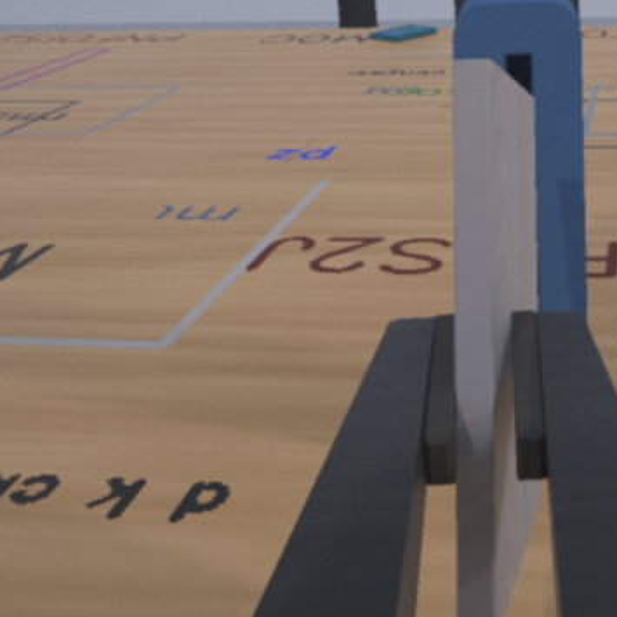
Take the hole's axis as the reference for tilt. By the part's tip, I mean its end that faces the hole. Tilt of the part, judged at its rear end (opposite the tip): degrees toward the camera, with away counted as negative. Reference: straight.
20°

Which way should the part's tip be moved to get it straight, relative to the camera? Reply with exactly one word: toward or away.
toward

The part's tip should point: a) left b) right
a
